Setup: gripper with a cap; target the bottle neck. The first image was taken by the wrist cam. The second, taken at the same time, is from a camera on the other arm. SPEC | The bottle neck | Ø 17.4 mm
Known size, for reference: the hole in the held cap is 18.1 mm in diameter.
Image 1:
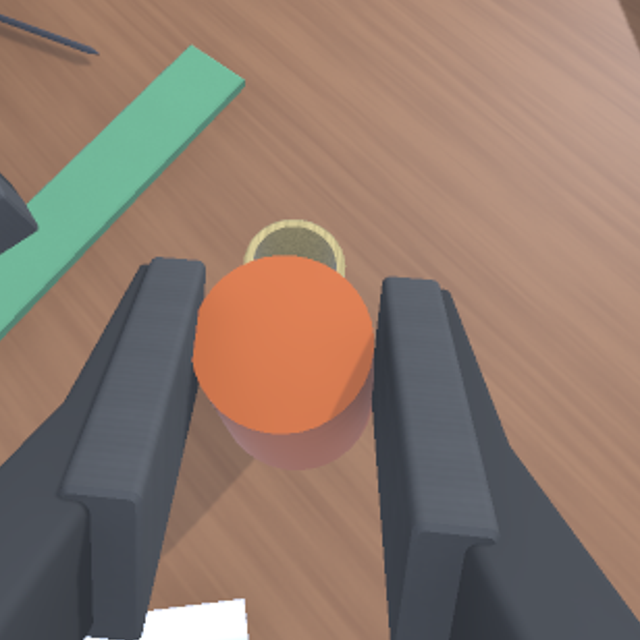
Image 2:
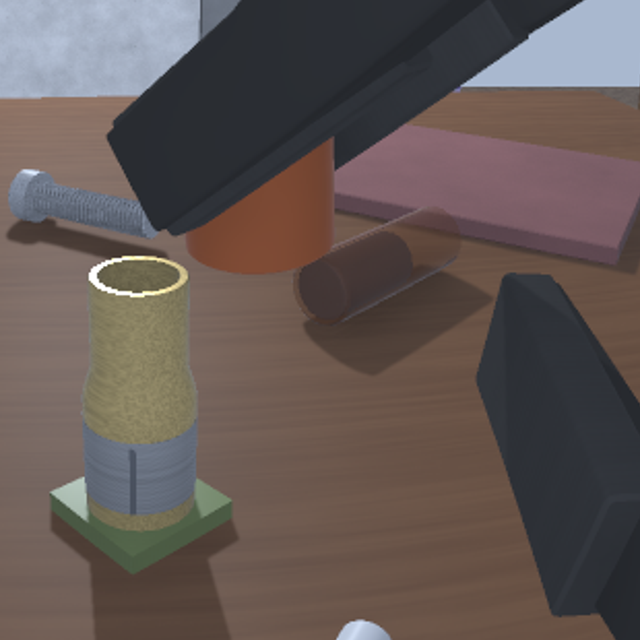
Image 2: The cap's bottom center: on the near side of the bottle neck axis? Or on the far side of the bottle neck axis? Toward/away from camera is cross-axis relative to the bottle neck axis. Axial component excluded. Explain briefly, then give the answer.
Image 2: bottom at (260, 240), bottle neck at (138, 275)
Image 1: bottom at (295, 389), bottle neck at (294, 264)
Let g be the gap along the axis, d the offset away from image 2's camera, and s the offset to the right in image 2
s ≈ 19.2 mm
In image 2 it looks 4.9 mm out along the axis: 0.92 g + 0.4 d - 0.03 s = 4.9
In image 1 it looks 1.5 mm across the axis (right is positive): 0.75 d + 0.66 s = 1.5
Solving: g = 12.4 mm, d = -14.9 mm
Answer: Near side

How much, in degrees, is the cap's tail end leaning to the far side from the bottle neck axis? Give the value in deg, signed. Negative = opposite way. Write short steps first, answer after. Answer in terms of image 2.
If it were straight, the cap would be seen about 69° from end-on
It's seen about 64° from end-on
Its tail end leans 69 - 64 = 5° to the near side, so its bottom points to the far side
Answer: -5

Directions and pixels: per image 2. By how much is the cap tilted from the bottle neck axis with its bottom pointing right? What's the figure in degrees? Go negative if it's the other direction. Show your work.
Bottom at (260, 240)
10 mm back along its center line: (257, 177)
If it were straight, that would be at (262, 176)
The difference has a component of 5.6 px left
At about 6.87 px/mm, that's 5.6 / 6.87 = 0.8 mm
Its tail end leans asin(0.8 / 10) = 5° that way, so its bottom points right
Answer: 5
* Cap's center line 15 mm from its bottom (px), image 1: (286, 357)
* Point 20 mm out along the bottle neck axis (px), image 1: (298, 214)
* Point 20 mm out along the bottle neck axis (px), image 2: (137, 162)
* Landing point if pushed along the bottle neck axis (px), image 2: (257, 315)
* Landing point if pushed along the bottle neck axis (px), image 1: (293, 409)
